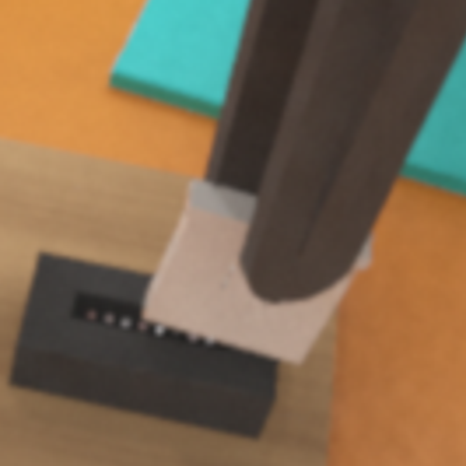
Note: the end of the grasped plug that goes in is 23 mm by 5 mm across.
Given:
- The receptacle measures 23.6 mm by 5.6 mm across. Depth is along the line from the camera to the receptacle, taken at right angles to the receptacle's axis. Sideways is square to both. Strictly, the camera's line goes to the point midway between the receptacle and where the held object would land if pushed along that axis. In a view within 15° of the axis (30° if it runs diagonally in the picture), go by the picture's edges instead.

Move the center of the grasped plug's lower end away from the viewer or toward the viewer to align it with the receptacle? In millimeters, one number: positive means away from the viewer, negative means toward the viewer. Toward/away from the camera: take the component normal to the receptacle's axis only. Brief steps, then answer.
Bottom at x=222, y=329, receptacle at x=153, y=320
Gap along the axis ≈ 3.0 mm
Pushed straight in, it lands at x=217, y=342
Its miss has a component of 2.2 px toward the viewer
Scale that way ≈ 5.09 px/mm
Offset = 2.2 / 5.09 = 0.4 mm
So: 0.4
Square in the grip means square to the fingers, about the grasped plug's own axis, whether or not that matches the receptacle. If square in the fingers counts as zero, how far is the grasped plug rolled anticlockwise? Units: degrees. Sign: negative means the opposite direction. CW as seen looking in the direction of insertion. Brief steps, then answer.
Across its bottom, its midline runs from x=144, y=306 to x=299, y=352
Square in the fingers, that would run from x=147, y=332 to x=295, y=327
So it's rolled about 24° clockwise
So: -24
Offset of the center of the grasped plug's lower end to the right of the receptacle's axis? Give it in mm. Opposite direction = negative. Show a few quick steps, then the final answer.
Bottom at x=222, y=329, receptacle at x=153, y=320
Gap along the axis ≈ 3.0 mm
Pushed straight in, it lands at x=217, y=342
Its miss has a component of 67.9 px to the right
Scale that way ≈ 7.0 px/mm
Offset = 67.9 / 7.0 = 9.7 mm
So: 9.7
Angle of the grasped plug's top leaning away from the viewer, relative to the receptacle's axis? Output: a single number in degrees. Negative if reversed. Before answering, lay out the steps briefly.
If it were straight, the grasped plug would be seen about 43° from end-on
It's seen about 46° from end-on
Its top leans 46 - 43 = 3° away from the viewer, so its bottom points toward the viewer
So: 3
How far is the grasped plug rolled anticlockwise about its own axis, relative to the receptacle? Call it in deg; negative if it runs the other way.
0
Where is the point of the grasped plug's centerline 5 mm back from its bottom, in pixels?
x=234, y=306
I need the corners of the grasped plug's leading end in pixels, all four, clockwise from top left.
x=146, y=294, x=300, y=340, x=298, y=365, x=142, y=319
